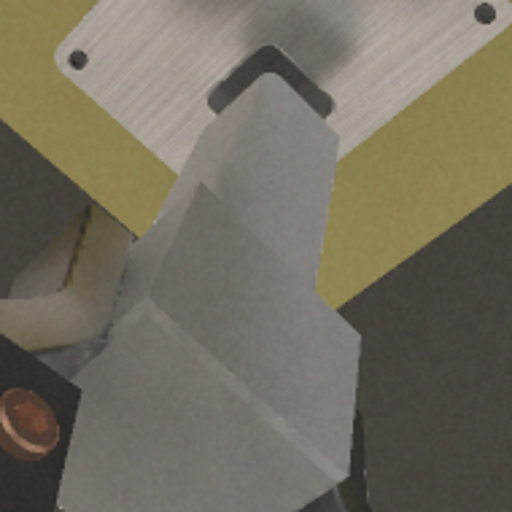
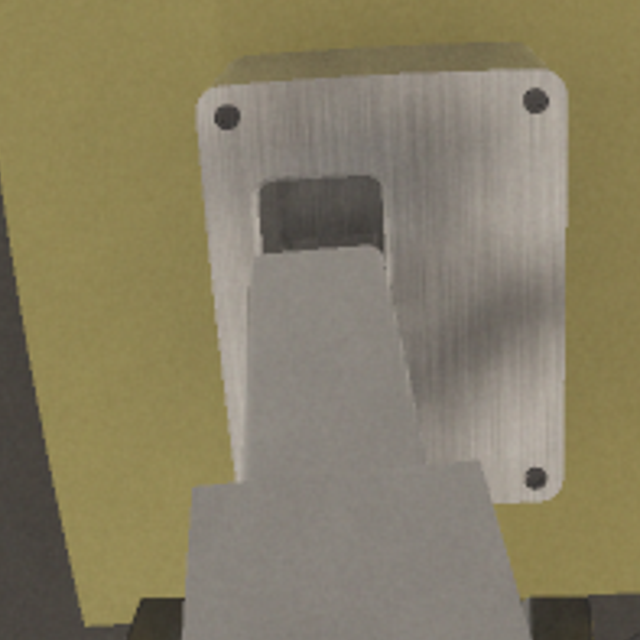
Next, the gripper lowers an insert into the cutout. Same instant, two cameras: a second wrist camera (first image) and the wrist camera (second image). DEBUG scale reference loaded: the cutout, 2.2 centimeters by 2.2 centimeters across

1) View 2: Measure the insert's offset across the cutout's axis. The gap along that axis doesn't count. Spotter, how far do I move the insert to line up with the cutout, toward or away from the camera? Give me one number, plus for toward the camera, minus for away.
+5.4 mm
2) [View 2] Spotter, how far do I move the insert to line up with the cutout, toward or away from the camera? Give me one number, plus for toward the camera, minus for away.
+5.4 mm
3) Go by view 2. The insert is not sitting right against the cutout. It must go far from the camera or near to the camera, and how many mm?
Near to the camera, by 5.4 mm.
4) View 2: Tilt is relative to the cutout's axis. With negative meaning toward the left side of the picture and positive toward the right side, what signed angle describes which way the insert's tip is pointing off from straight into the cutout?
-5°
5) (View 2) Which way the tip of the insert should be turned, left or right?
It should be turned to the right.
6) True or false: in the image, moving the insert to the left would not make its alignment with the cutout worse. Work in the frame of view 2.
True
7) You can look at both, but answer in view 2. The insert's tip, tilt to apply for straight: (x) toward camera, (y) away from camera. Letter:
y
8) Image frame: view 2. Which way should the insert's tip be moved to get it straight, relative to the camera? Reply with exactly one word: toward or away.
away
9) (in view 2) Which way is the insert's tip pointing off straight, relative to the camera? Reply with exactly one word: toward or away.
toward
